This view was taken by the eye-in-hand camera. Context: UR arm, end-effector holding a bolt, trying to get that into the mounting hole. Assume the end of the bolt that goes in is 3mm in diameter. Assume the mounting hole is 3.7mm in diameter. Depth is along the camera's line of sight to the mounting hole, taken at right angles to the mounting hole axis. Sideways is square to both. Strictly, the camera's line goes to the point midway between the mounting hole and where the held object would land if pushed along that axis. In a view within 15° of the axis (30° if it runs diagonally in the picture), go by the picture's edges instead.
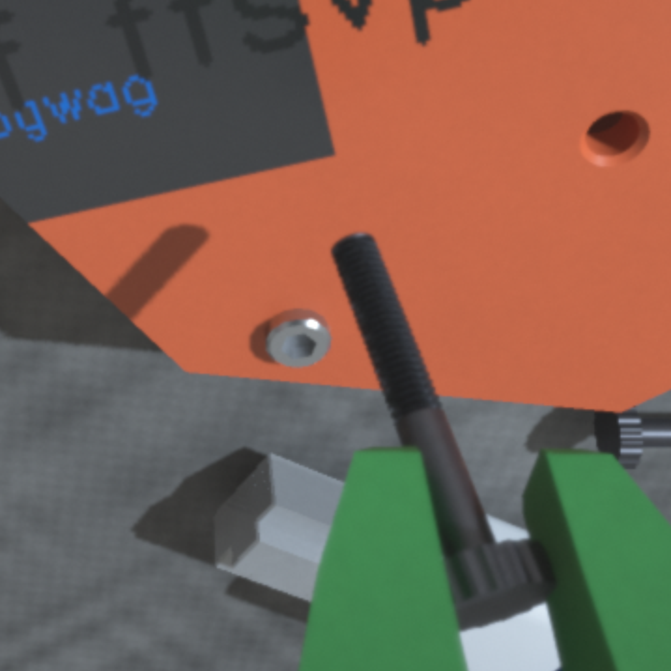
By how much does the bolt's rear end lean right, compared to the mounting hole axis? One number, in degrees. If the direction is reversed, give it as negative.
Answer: 4
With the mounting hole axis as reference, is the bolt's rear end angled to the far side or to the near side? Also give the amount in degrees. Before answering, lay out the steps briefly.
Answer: If it were straight, the bolt would be seen about 40° from end-on
It's seen about 61° from end-on
Its rear end leans 61 - 40 = 21° to the far side, so its tip points to the near side
Answer: far side, 21°
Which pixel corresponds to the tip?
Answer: (352, 245)
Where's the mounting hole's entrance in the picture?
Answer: (614, 138)
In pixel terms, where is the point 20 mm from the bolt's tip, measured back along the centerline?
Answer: (474, 560)
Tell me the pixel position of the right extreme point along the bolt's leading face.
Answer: (374, 235)
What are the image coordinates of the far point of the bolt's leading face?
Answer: (358, 255)
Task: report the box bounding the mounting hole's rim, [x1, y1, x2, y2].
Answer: [587, 116, 642, 160]
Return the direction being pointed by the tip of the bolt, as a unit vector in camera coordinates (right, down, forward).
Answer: [-0.20, -0.76, 0.62]
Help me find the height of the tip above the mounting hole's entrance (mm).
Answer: 10.4 mm
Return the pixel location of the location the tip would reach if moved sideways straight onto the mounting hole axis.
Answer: (670, 231)
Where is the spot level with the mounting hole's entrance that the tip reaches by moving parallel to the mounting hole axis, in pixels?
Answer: (331, 151)
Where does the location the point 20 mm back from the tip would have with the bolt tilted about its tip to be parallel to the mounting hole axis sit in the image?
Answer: (410, 507)
